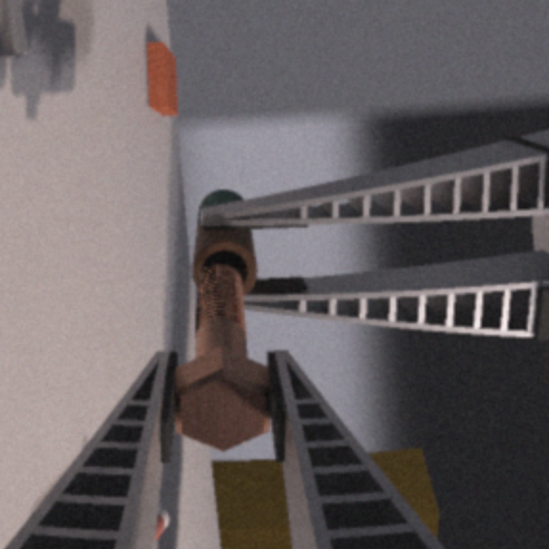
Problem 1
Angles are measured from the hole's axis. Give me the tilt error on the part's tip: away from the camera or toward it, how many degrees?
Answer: Toward the camera, 9°
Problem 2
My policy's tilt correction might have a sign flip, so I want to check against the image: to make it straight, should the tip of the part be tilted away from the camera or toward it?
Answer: The tip should be tilted away from the camera.
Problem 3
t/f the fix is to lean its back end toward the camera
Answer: true
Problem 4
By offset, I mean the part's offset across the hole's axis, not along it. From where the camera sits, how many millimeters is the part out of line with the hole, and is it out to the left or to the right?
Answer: 1.5 mm, to the left
